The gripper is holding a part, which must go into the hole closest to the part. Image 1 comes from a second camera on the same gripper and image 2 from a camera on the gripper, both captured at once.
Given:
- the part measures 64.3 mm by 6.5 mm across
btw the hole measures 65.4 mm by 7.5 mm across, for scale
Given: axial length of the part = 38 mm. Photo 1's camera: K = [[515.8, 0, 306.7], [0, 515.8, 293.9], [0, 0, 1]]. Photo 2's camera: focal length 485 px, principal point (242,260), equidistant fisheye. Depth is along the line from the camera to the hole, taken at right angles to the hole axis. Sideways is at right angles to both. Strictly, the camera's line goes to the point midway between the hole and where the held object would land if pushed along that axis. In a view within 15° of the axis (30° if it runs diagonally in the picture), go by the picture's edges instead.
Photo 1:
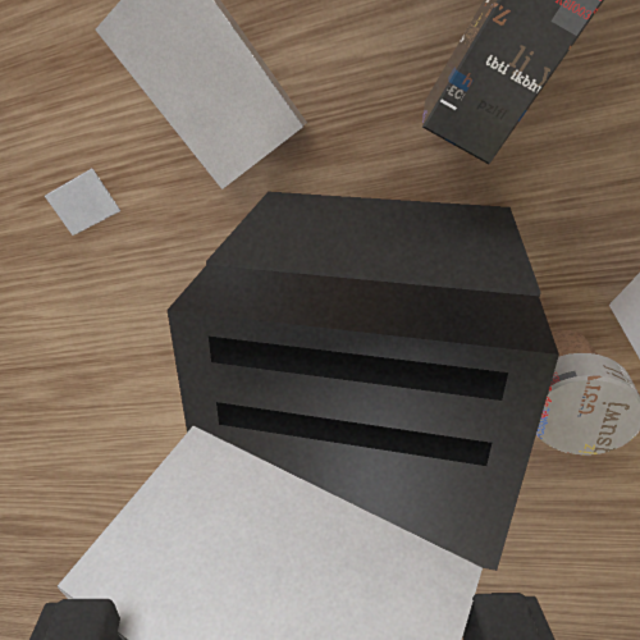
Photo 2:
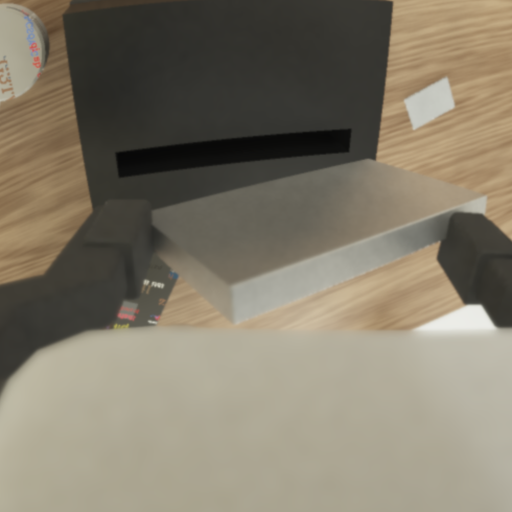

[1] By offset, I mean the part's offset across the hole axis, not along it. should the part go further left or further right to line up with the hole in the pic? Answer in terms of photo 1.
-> further right

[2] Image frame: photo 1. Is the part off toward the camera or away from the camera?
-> toward the camera

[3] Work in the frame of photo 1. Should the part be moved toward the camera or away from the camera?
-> away from the camera

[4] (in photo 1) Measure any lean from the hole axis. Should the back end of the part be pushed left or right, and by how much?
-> Right, 16°

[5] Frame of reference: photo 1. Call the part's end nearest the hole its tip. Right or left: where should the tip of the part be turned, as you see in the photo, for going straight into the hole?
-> left

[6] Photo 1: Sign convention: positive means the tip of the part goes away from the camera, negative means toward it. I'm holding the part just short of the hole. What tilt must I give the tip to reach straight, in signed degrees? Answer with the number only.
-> 14

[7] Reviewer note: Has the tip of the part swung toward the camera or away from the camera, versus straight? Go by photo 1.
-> The tip has swung 14° toward the camera.

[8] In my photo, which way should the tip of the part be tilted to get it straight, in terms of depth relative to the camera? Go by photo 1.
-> Away from the camera
